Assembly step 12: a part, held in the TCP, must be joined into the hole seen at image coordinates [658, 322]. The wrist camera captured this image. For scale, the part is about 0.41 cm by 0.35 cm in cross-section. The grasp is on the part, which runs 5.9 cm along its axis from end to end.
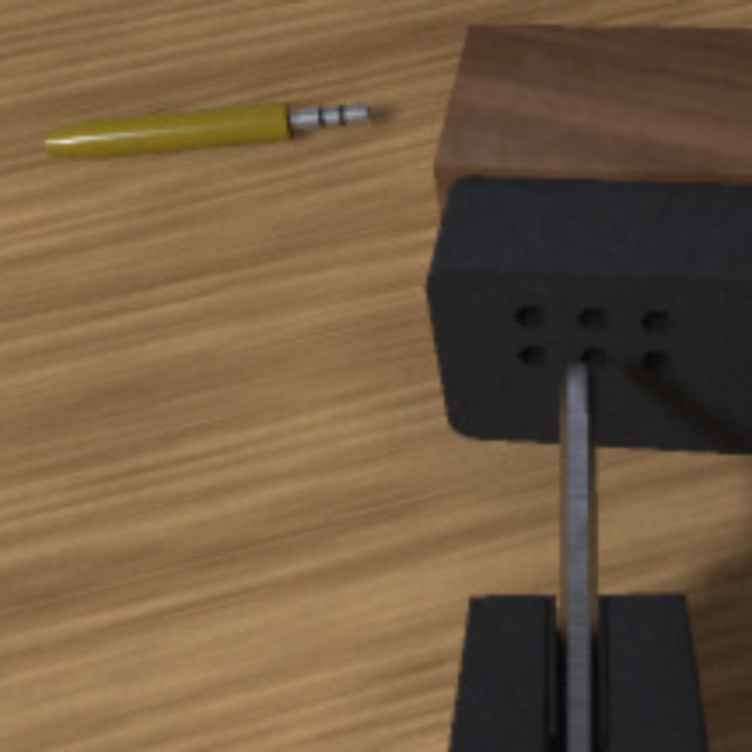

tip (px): (577, 373)
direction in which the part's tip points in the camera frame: [0.03, -0.76, 0.65]
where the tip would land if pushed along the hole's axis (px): (583, 327)
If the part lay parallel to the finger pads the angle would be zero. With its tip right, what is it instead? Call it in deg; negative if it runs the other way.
0
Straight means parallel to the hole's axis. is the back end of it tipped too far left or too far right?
right
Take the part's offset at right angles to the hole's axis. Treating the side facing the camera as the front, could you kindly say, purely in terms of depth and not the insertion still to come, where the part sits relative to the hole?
Behind it
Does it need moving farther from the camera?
No.
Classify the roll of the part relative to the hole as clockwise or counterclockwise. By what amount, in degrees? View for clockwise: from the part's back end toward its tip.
Can't tell exactly from this view: probably between 8 deg clockwise and 27 deg counterclockwise. I'd look again from closer, or from another side.
